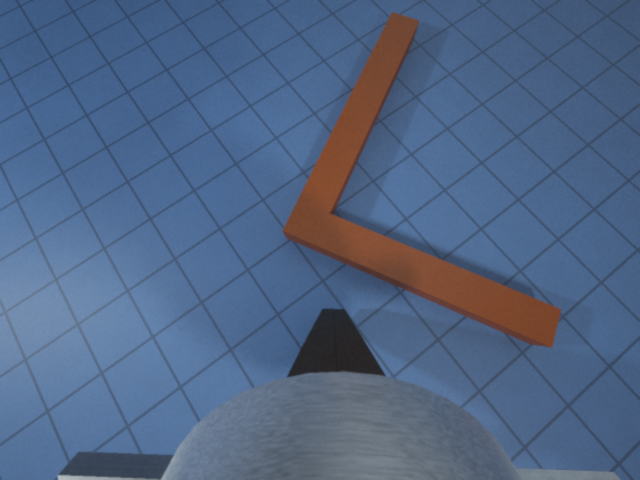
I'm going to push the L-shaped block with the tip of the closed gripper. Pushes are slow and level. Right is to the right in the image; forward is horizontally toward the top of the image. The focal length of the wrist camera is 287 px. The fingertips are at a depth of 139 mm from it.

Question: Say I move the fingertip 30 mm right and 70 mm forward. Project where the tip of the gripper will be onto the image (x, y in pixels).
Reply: [386, 184]

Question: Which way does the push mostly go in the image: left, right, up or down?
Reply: up

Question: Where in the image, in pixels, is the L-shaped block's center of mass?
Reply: [384, 183]

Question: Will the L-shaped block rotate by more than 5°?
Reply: No.

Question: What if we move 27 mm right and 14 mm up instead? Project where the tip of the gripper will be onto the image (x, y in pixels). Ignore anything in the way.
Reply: [395, 317]
